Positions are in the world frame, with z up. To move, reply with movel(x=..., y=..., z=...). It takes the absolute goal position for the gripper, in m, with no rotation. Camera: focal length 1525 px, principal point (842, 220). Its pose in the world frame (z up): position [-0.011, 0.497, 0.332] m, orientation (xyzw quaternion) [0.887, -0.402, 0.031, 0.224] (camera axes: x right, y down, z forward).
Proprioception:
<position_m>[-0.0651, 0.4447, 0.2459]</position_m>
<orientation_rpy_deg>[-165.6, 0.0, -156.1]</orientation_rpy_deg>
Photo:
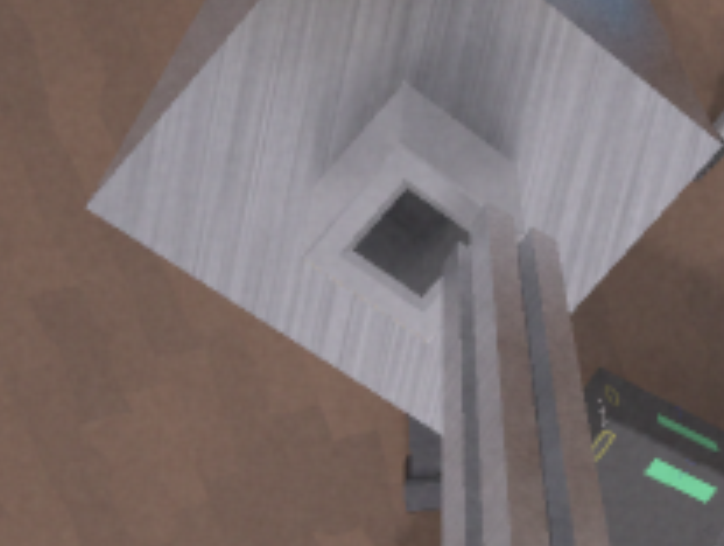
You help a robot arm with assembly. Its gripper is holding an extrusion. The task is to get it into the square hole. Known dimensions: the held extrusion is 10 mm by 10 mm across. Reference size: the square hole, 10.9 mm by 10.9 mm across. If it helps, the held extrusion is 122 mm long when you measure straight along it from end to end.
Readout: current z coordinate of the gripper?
0.2459 m
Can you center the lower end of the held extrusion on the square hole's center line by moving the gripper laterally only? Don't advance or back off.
movel(x=-0.0736, y=0.4511, z=0.2459)
